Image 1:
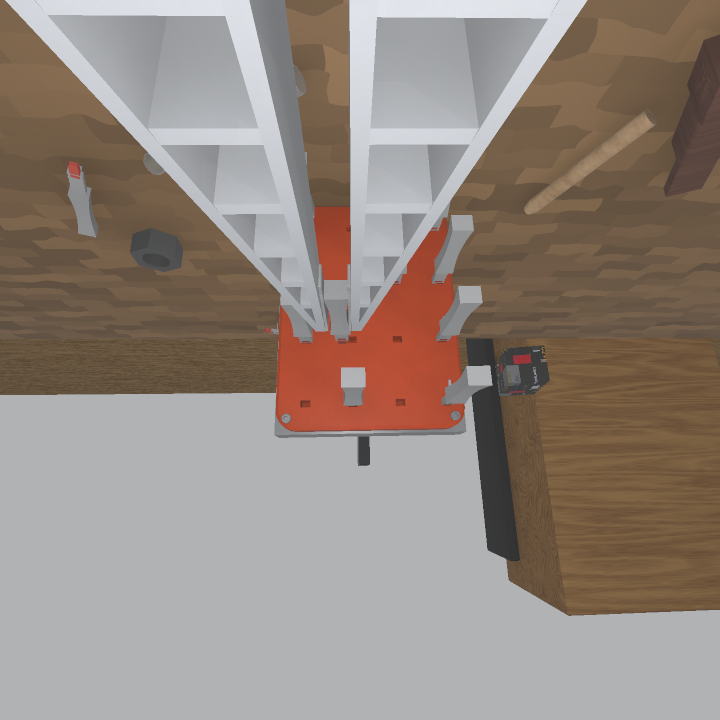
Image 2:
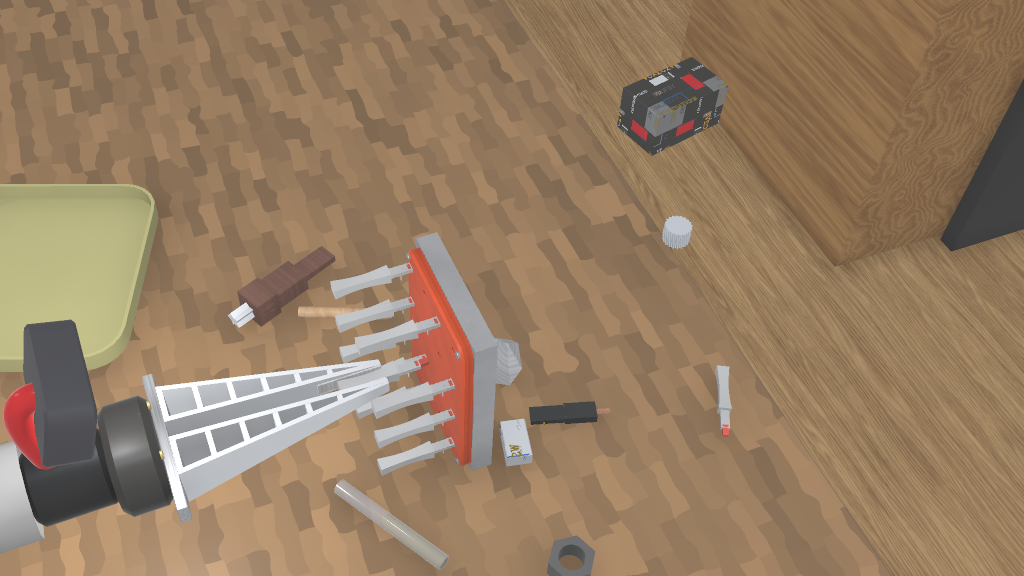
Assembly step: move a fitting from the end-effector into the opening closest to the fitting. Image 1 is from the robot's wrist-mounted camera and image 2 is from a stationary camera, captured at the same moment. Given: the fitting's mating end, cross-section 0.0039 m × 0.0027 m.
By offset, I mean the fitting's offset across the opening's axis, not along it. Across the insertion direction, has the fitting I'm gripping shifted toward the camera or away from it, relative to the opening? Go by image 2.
It has shifted toward the camera.

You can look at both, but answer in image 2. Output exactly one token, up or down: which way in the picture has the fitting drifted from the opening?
down

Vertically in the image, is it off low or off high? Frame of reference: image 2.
Low
